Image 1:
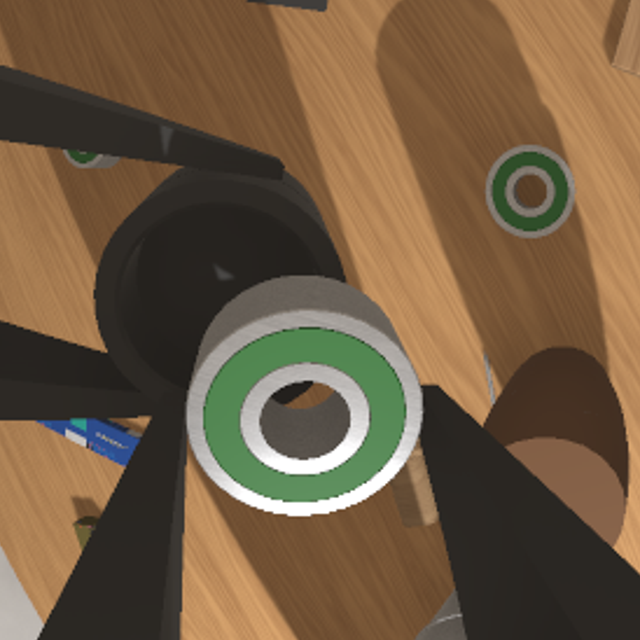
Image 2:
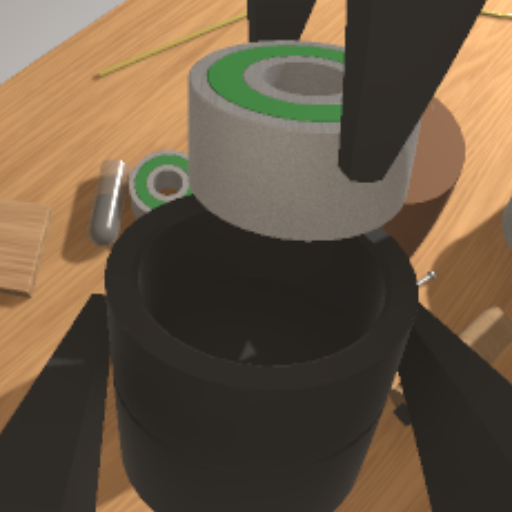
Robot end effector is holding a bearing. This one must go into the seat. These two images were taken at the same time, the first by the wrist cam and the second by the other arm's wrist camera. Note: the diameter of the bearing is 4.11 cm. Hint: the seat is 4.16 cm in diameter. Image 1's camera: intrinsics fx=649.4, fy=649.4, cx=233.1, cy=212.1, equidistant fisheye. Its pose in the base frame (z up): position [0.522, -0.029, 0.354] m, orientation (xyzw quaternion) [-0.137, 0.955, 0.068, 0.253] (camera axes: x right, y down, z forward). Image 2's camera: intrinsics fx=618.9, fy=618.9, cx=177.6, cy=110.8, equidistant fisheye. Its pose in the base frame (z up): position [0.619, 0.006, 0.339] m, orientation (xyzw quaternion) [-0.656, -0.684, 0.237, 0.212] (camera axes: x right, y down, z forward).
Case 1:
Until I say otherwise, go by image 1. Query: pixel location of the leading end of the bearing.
[300, 374]
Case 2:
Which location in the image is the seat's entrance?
[219, 307]
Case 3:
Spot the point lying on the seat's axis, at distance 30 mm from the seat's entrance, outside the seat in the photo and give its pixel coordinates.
[207, 370]
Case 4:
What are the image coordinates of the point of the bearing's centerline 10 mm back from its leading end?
[302, 397]
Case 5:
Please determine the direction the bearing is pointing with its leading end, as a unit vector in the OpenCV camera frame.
[0.05, -0.19, 0.98]
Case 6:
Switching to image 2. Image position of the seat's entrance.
[263, 269]
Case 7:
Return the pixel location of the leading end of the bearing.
[297, 174]
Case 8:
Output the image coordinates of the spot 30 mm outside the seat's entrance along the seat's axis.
[278, 103]
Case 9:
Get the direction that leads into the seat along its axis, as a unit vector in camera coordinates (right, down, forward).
[-0.01, 0.91, 0.42]
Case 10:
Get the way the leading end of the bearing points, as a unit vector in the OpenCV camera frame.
[0.00, 0.91, 0.42]
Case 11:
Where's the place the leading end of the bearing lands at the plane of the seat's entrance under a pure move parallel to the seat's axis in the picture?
[294, 208]
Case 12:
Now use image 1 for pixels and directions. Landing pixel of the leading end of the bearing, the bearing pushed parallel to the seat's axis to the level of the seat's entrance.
[298, 358]
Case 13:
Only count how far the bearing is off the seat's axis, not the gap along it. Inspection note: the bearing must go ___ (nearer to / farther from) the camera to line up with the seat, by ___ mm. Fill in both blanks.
Nearer to, 11.1 mm
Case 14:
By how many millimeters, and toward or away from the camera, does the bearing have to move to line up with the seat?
11.1 mm toward the camera.
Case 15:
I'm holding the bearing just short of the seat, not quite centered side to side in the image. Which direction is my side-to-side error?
Rightward.
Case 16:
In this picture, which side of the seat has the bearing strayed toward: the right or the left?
It has strayed toward the right.
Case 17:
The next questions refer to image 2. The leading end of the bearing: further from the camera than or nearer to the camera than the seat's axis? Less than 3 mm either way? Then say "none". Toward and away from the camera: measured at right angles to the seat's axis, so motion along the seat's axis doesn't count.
further
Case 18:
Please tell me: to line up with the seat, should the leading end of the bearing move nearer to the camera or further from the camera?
nearer
